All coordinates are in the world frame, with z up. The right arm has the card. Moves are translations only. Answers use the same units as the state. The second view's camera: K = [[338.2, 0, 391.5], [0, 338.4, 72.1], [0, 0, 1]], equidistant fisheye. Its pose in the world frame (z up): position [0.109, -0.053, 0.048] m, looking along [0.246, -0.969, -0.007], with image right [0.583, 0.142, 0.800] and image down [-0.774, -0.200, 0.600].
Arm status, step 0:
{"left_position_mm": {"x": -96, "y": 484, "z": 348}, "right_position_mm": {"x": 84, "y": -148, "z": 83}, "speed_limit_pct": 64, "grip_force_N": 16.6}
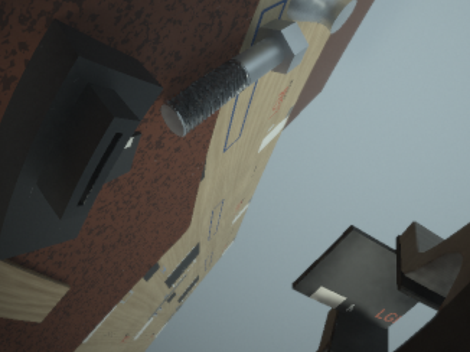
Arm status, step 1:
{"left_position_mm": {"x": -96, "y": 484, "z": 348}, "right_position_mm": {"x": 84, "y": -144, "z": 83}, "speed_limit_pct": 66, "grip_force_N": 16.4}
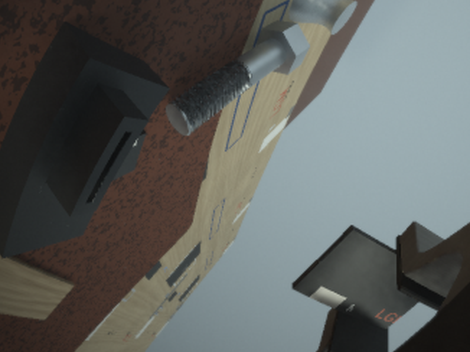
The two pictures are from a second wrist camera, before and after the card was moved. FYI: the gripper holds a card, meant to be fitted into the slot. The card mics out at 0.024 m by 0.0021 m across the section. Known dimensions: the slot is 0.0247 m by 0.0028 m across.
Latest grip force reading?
16.4 N

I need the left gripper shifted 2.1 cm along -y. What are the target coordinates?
{"x": -96, "y": 463, "z": 348}

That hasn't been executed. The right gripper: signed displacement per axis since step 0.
{"x": 0, "y": 4, "z": 0}

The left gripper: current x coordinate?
-96
